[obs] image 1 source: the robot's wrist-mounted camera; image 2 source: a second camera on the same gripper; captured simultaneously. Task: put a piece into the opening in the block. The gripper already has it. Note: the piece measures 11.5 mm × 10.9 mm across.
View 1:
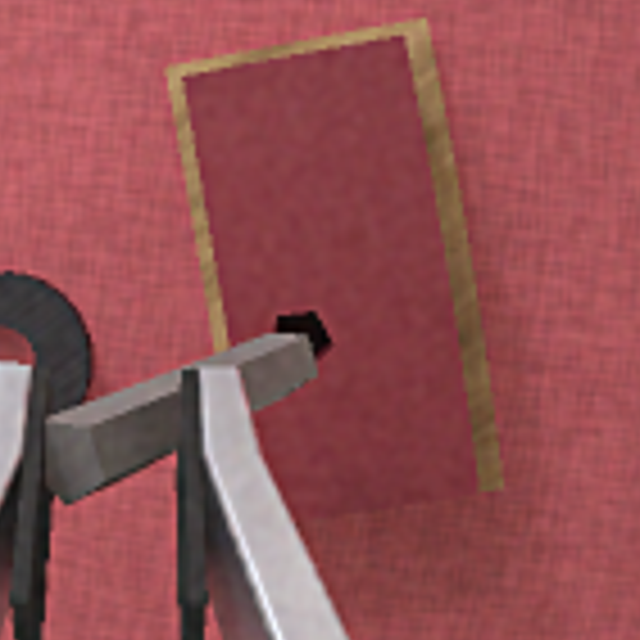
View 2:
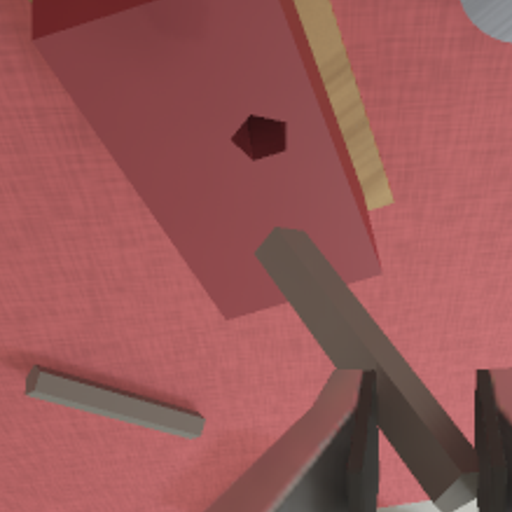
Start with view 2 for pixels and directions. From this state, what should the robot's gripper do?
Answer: Swing the piece's rear end 19.7° left and 5.7° away from the camera, pivoting on its tip. Turn it 10.3° counterclockwise, as seen from its rear end. Then guide it straight in.
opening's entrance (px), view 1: (300, 340)
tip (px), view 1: (288, 361)
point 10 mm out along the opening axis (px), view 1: (297, 345)
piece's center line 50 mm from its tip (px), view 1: (140, 428)
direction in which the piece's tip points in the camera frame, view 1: [0.54, -0.10, 0.84]
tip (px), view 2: (280, 248)
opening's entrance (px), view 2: (261, 137)
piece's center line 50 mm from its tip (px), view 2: (407, 417)
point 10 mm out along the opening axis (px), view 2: (266, 169)
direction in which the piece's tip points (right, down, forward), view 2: [-0.52, -0.69, 0.50]
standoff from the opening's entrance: 0.0330 m
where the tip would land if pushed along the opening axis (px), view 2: (262, 137)
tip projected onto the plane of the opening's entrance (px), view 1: (299, 341)
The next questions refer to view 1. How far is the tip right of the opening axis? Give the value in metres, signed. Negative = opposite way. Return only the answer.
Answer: -0.0002
